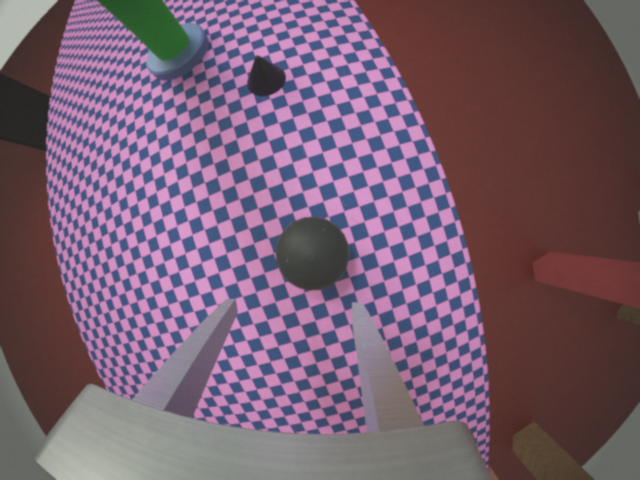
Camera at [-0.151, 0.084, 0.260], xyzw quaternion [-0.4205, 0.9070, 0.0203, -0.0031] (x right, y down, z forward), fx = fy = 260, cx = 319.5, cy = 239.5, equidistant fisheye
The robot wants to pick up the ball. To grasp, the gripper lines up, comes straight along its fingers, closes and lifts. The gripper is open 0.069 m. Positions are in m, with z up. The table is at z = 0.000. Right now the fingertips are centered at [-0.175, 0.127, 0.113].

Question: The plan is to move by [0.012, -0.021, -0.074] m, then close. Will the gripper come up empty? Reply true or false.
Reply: false

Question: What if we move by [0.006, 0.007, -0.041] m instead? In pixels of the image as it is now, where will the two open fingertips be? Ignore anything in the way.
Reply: [243, 290] and [333, 292]

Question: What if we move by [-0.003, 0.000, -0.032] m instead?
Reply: [253, 296] and [350, 298]

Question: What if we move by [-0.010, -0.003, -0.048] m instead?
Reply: [267, 295] and [356, 296]

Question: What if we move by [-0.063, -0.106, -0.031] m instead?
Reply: [419, 265] and [494, 263]
